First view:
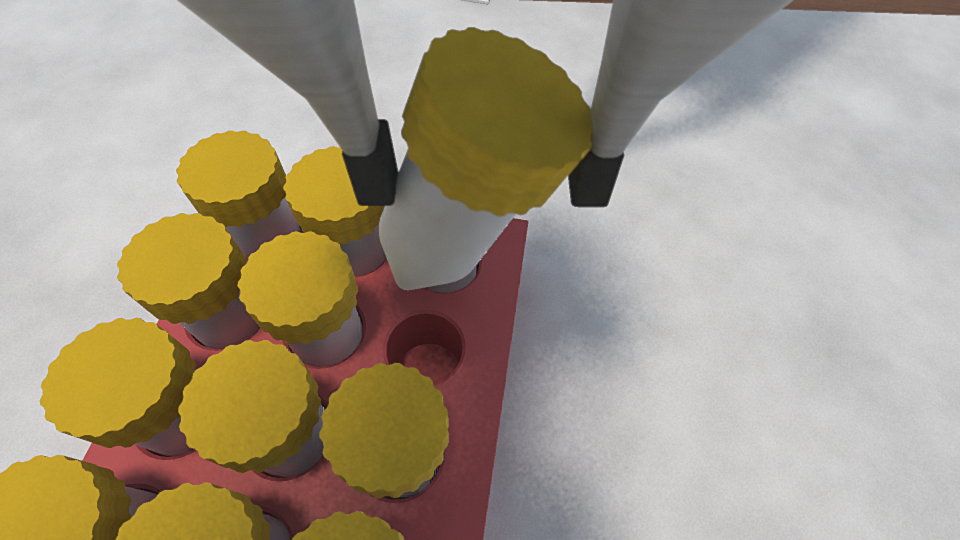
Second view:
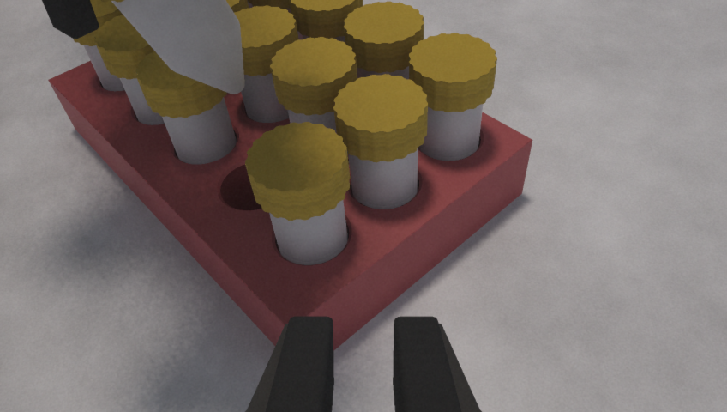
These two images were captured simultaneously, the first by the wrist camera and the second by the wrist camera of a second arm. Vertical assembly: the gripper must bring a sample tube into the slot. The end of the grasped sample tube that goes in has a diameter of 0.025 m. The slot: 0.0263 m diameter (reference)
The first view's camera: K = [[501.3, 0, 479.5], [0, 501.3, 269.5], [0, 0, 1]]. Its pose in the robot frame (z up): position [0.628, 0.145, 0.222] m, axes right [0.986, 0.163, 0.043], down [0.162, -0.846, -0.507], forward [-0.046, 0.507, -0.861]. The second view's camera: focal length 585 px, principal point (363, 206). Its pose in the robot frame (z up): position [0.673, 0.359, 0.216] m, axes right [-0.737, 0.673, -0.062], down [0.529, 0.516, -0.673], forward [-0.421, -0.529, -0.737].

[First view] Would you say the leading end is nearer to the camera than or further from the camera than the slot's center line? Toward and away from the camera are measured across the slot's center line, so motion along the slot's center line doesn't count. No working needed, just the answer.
further
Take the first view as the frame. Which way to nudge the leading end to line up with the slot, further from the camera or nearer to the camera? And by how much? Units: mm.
nearer, 2 mm
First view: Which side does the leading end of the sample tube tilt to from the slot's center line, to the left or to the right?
left
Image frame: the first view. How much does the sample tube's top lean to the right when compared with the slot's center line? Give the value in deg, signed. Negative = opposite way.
19
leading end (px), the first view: (406, 279)
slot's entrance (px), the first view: (424, 346)
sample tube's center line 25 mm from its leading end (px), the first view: (434, 230)
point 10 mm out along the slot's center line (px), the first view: (422, 335)
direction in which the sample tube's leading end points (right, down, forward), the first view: [-0.38, 0.47, 0.80]
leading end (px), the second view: (236, 86)
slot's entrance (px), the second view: (253, 183)
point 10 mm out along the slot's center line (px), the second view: (248, 164)
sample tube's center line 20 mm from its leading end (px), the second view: (205, 46)
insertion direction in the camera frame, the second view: [0.06, 0.67, 0.74]
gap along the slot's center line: 44 mm
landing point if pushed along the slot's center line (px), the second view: (261, 180)
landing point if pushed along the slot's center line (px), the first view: (417, 342)
